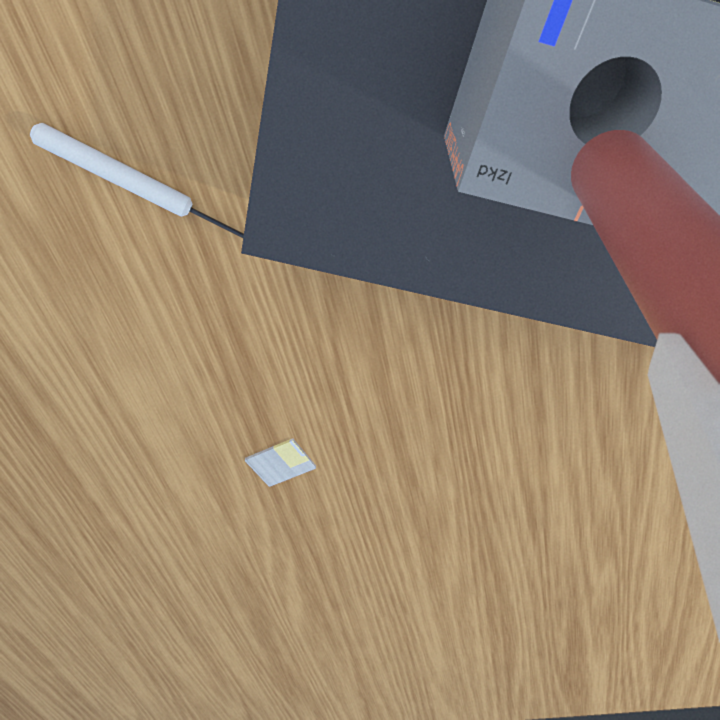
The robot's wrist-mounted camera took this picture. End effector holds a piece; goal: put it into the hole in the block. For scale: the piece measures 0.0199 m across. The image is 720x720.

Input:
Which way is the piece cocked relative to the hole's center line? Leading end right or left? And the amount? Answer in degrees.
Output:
right, 3°
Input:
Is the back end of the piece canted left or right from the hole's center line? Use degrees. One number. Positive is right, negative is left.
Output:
-3
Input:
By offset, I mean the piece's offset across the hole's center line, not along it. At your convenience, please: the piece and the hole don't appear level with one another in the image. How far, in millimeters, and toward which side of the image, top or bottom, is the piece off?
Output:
Toward the bottom, 15.7 mm
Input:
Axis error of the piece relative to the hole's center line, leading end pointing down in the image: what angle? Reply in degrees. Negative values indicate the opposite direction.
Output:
+1
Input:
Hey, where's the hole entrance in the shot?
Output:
[615, 104]
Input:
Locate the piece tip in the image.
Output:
[611, 170]
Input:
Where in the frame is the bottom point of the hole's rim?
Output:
[604, 149]
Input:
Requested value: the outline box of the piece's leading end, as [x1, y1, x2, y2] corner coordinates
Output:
[570, 130, 652, 207]
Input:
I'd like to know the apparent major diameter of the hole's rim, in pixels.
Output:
103 px
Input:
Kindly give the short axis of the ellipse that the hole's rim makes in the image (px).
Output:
82 px
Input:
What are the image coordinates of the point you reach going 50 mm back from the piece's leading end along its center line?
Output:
[676, 257]
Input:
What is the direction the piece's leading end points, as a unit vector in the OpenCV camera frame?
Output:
[0.07, -0.57, 0.82]
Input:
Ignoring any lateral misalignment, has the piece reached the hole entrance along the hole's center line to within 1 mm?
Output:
yes
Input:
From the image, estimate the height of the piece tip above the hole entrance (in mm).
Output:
0.7 mm
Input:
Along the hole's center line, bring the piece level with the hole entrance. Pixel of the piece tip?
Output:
[610, 169]
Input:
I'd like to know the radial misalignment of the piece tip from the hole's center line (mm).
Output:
15.9 mm
